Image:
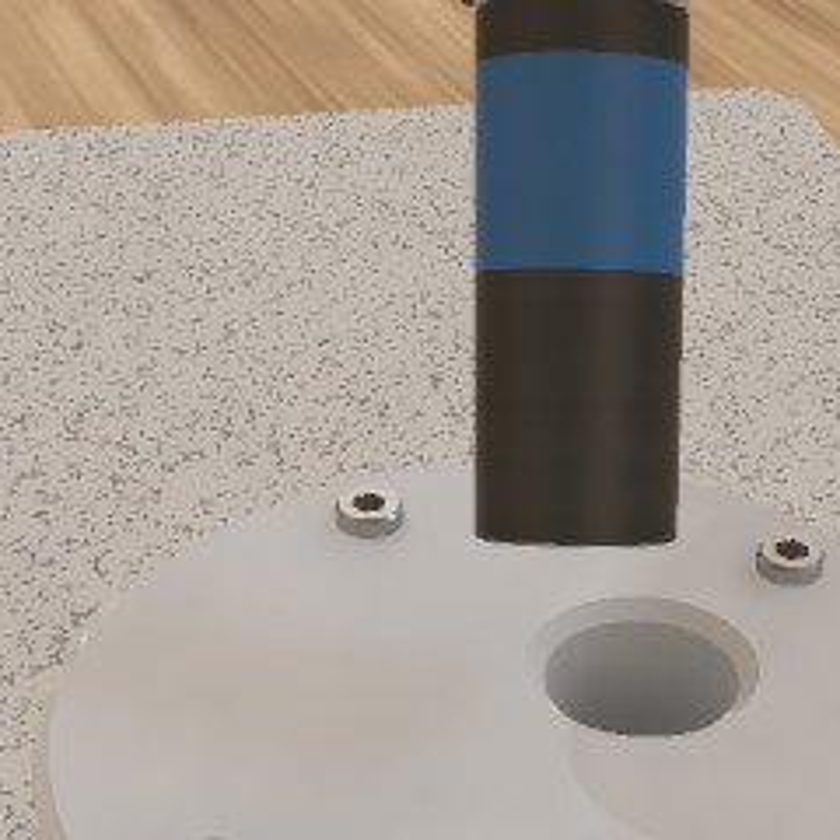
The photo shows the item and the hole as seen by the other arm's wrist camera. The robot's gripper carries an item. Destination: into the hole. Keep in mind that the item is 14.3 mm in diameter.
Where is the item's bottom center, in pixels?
[575, 541]

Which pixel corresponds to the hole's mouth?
[642, 663]

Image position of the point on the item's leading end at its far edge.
[579, 535]

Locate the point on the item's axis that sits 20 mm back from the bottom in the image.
[579, 244]

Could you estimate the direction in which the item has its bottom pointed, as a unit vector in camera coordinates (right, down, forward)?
[-0.02, 0.98, 0.21]

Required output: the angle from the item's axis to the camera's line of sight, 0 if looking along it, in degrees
86.1

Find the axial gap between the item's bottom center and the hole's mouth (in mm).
13.2

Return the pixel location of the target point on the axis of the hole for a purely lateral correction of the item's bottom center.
[651, 515]

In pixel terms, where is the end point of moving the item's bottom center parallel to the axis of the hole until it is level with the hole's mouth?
[570, 690]

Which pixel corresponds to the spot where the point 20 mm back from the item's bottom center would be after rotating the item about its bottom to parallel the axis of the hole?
[584, 275]

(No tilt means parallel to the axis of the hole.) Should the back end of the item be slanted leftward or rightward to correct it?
It should be slanted rightward.

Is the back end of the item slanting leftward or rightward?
It slants leftward.

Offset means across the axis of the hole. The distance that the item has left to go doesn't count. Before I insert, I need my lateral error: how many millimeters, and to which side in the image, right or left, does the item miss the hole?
5.3 mm, left

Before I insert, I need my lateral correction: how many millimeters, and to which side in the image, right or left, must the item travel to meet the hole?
5.3 mm, right

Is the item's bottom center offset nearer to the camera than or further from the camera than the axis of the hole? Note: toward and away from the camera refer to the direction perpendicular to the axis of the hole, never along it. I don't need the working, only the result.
nearer

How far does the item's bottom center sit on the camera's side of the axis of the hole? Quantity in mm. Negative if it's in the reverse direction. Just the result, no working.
3.8

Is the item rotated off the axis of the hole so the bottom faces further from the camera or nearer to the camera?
nearer

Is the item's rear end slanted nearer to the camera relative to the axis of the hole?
no
